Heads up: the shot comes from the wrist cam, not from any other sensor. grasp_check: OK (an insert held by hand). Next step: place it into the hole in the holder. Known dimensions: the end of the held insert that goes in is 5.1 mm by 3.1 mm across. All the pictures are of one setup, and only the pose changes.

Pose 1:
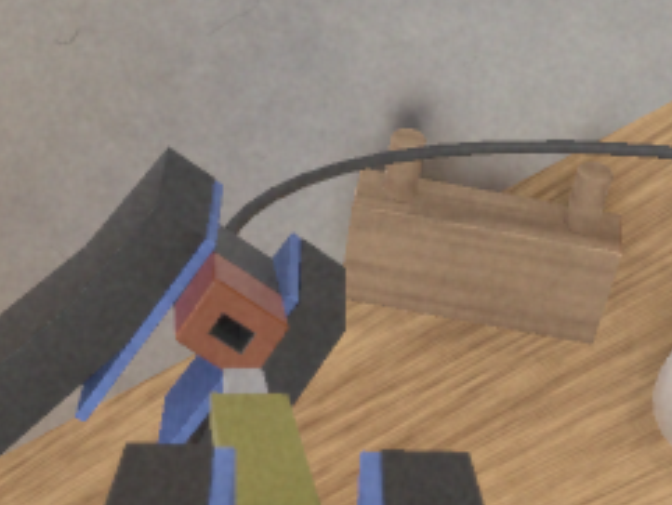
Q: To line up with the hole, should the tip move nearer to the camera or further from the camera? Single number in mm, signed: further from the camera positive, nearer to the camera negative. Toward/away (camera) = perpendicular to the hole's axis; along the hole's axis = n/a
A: 3

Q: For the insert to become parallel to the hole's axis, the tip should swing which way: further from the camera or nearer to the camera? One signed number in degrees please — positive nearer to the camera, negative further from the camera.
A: 2

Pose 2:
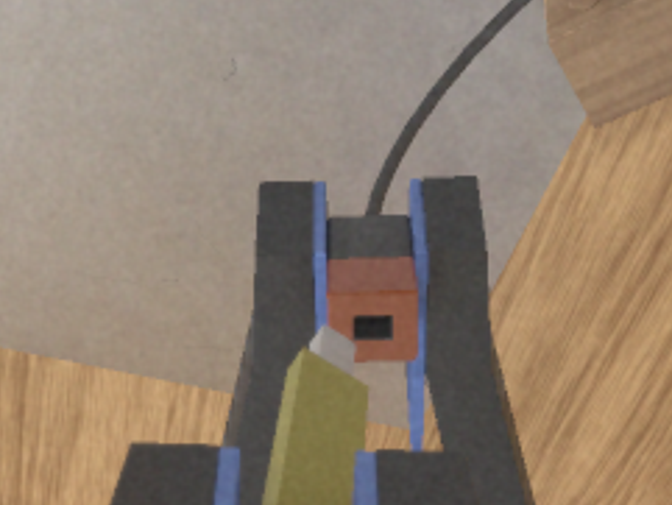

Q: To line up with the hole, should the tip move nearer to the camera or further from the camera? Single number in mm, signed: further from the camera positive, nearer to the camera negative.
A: 10

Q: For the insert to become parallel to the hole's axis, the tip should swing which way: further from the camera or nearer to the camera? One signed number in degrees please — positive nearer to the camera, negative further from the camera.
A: 0

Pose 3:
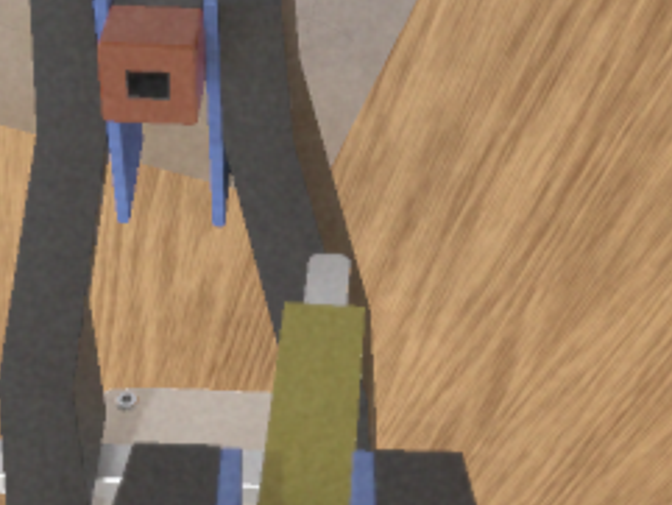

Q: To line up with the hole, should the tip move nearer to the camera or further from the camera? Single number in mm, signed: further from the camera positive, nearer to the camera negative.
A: -4

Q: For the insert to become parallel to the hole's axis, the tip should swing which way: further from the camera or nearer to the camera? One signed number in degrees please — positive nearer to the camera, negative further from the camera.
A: -5

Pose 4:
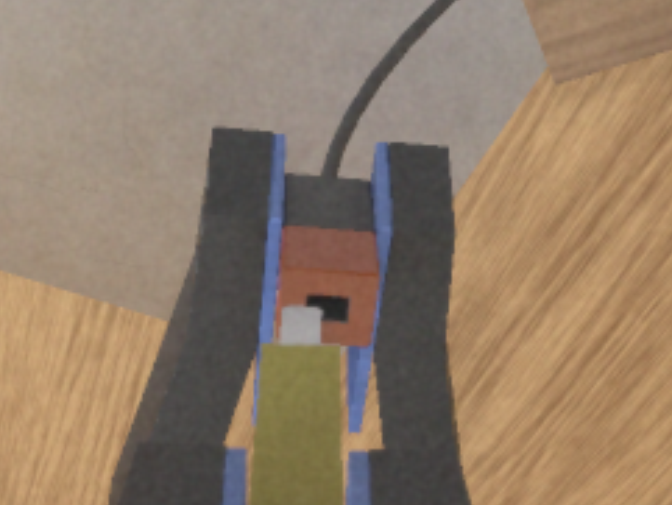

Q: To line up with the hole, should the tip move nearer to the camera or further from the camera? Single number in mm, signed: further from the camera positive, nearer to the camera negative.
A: 4

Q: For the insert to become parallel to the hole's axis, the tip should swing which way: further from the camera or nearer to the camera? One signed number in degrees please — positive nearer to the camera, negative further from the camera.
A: 0
